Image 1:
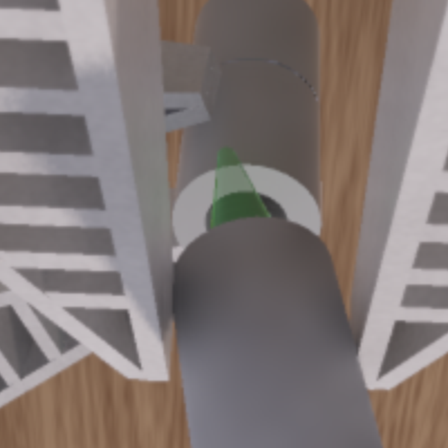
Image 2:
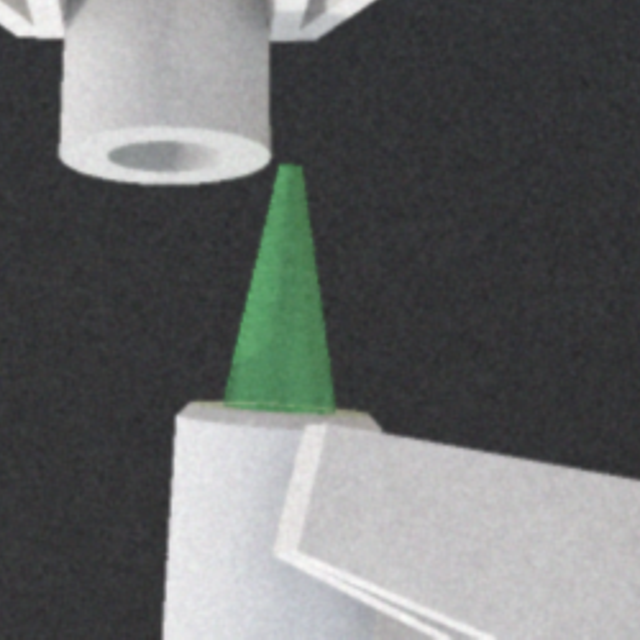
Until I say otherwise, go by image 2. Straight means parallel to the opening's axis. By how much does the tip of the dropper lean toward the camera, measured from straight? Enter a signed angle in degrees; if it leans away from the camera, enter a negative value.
9.3°
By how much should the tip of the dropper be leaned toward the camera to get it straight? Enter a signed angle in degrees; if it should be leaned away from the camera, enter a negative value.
-9.3°
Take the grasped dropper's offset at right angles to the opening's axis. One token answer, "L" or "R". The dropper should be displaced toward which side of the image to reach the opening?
L
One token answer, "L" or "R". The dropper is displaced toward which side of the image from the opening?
R
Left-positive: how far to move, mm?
10.6 mm
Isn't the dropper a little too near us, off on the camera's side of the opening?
No
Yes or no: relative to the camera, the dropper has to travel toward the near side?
Yes
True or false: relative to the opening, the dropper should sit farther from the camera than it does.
False
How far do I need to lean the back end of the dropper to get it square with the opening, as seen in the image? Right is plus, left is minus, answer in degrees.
3.4°
